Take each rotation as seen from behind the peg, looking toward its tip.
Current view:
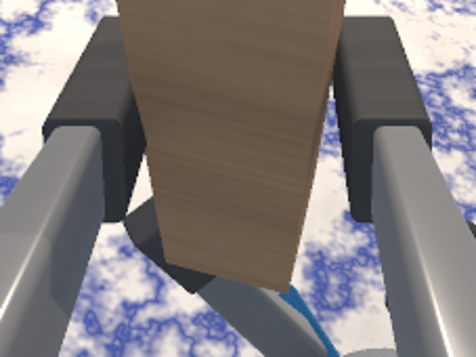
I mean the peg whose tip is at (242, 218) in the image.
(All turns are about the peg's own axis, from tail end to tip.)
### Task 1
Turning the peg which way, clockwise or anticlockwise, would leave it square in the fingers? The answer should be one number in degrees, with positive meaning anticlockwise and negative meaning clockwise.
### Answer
14
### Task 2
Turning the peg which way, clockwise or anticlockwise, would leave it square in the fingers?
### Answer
anticlockwise
